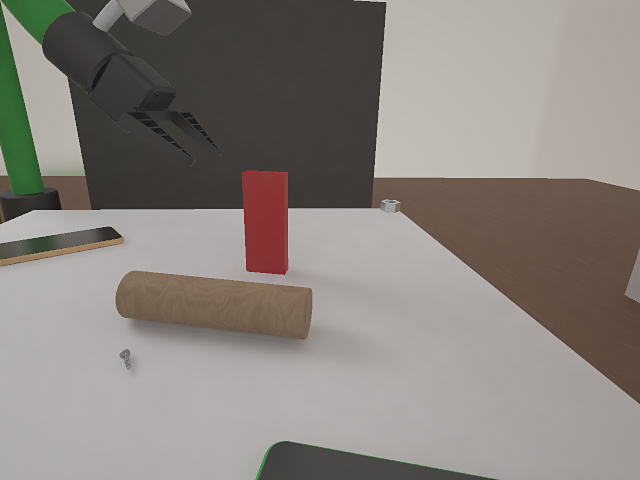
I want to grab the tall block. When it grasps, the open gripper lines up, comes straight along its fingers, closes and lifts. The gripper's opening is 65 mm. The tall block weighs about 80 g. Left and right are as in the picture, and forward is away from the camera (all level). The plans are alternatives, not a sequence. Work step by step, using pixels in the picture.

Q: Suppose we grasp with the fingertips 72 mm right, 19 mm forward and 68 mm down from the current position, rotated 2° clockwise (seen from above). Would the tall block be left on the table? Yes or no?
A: Open fingertips: (269, 224) and (283, 210)
Their height above the table: 56 mm
Way in: a finger hits the tall block at (245, 199).
Answer: Yes

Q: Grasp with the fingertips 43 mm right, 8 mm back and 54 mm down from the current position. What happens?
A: Open fingertips: (238, 218) and (256, 203)
Their height above the table: 71 mm
Way in: clear.
The fingers overlap it by 7 mm from their tips.
Width at the pads: 17 mm
Once gripped, the pads press on it head-on.
Weight: about 80 g
Center of mass: (266, 223)
The pads can hold that.
Answer: It's held firmly, and lifts cleanly.

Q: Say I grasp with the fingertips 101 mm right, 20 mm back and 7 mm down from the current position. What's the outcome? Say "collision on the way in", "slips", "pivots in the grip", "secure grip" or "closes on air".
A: Open fingertips: (294, 176) and (305, 166)
Their height above the table: 118 mm
Way in: clear.
Between the pads: nothing. They close 10 mm to the side of it.
Answer: closes on air
